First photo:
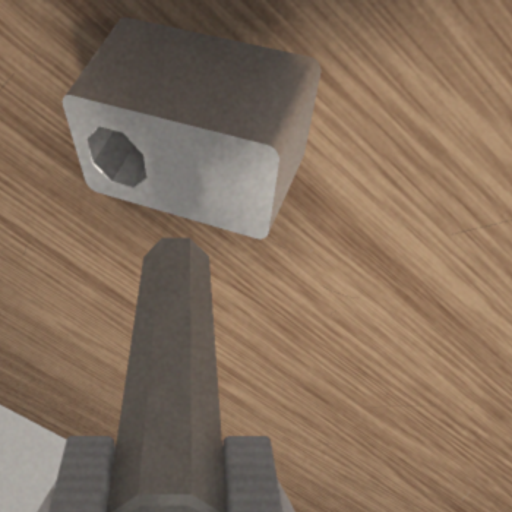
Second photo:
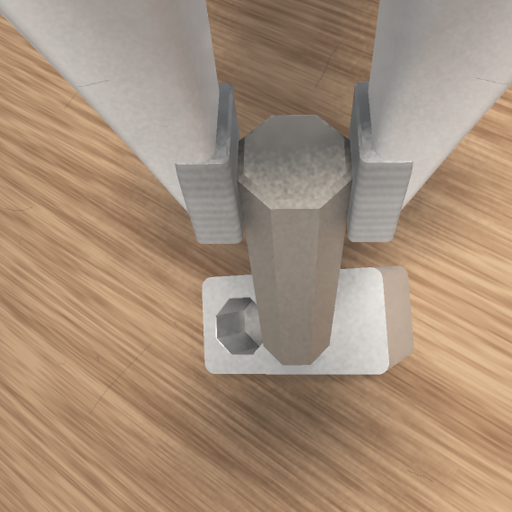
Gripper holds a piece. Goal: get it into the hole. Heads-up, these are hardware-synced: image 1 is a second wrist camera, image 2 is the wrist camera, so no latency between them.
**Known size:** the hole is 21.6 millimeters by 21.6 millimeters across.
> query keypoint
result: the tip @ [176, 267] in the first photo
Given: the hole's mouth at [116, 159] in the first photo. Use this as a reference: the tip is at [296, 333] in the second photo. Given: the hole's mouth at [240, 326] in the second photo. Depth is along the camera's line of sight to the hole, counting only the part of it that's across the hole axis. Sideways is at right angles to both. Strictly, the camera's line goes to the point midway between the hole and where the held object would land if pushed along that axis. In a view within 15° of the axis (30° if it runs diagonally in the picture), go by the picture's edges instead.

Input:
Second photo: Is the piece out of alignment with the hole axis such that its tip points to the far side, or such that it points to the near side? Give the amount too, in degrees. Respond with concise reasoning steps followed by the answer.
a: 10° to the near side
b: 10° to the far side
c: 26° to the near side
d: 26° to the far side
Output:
Tip at [296, 333]
50 mm back along its center line: [295, 266]
If it were straight, that would be at [214, 358]
The difference has a component of 84.2 px to the near side
At about 3.78 px/mm, that's 84.2 / 3.78 = 22.3 mm
Its rear end leans asin(22.3 / 50) = 26° that way, so its tip points to the far side
Answer: d
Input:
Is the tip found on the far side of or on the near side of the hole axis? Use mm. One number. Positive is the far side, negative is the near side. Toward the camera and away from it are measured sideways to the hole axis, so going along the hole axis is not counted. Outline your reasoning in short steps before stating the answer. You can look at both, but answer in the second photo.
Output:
The second photo: tip at [296, 333], hole at [240, 326]
The first photo: tip at [176, 267], hole at [116, 159]
Let g be the gap along the axis, d the offset away from the second photo's camera, and s the offset downward in the second photo
s ≈ 7.1 mm
In the second photo it looks -16.4 mm out along the axis: 0.48 g + 0.88 d - 0.03 s = -16.4
In the first photo it looks 12.9 mm out along the axis: 0.77 g + 0.47 d + 0.44 s = 12.9
Solving: g = 35.9 mm, d = -38.0 mm
Answer: -38.0
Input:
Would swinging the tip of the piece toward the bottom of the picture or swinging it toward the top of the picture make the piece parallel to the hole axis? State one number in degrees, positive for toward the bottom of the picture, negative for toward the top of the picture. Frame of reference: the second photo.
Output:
-19
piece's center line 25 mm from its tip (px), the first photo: [175, 310]
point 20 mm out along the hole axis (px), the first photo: [91, 200]
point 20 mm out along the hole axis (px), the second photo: [214, 332]
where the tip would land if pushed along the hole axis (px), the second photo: [334, 322]
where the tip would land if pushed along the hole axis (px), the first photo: [219, 186]
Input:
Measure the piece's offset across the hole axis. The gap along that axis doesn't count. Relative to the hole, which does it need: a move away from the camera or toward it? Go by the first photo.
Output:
away
